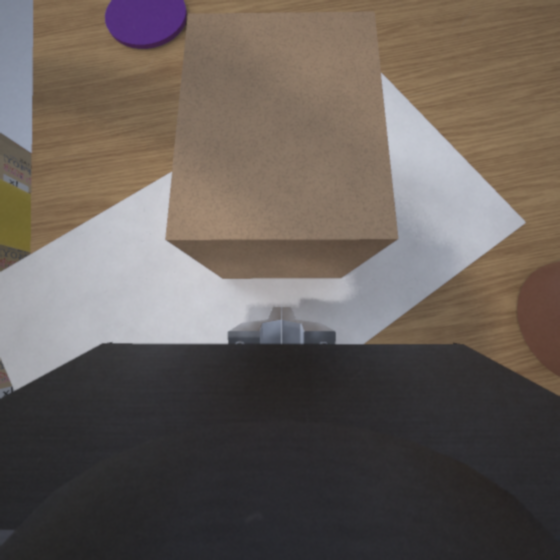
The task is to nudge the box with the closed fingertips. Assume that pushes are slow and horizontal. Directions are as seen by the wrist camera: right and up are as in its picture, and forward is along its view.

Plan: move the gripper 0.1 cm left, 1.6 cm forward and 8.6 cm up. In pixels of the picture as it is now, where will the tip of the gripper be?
(280, 201)

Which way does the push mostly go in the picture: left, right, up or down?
up

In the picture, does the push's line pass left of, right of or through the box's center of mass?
Through it

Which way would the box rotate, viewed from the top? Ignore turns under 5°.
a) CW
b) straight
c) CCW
b
